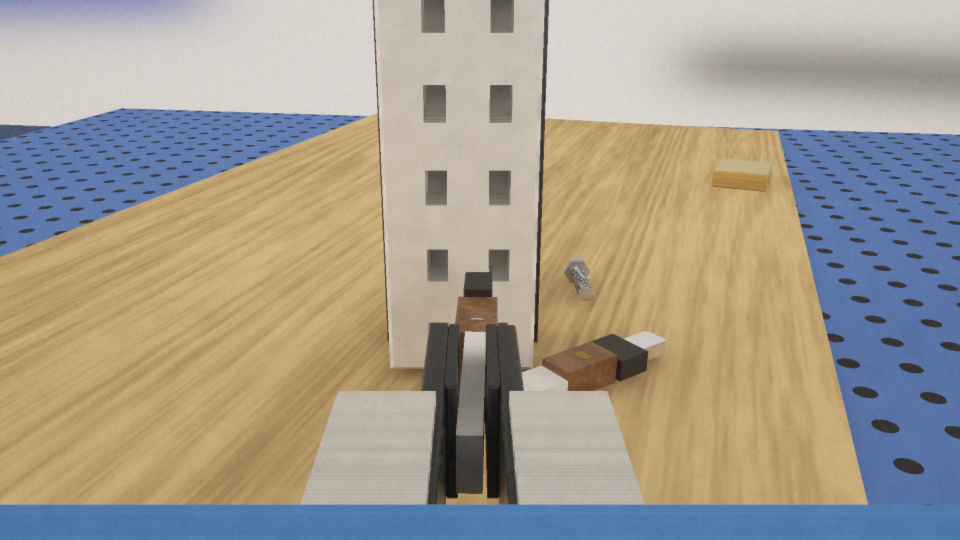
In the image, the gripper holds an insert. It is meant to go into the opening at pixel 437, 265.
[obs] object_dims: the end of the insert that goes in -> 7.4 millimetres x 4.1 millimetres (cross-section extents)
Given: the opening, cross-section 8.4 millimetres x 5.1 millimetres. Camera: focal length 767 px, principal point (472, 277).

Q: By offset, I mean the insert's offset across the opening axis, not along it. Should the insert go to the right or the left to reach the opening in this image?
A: The left
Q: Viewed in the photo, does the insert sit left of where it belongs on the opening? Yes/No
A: No
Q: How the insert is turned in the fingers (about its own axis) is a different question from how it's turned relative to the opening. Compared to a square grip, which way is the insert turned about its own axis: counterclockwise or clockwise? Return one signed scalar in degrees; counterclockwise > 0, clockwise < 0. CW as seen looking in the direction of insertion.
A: 0
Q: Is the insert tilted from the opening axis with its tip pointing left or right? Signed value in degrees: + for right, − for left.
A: 2
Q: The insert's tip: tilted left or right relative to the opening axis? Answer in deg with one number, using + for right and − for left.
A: 2
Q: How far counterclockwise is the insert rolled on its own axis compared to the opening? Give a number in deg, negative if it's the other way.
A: 0
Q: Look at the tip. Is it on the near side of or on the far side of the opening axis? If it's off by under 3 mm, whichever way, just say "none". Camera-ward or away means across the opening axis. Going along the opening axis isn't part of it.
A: none
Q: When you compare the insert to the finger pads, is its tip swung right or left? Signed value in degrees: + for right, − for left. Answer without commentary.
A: 2
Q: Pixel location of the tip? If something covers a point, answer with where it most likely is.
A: (480, 280)
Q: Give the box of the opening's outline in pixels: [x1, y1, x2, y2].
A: [426, 249, 448, 281]
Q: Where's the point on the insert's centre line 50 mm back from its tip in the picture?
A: (473, 388)
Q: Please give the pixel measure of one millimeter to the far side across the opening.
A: 3.8
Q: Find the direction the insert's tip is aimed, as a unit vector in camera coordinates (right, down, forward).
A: [0.03, -0.37, 0.93]
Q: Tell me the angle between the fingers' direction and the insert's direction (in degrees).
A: 2°
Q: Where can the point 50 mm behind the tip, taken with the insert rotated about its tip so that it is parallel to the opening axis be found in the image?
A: (482, 389)
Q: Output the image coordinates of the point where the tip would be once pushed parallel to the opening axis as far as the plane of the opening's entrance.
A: (479, 263)
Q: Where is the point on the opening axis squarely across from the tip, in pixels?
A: (435, 283)
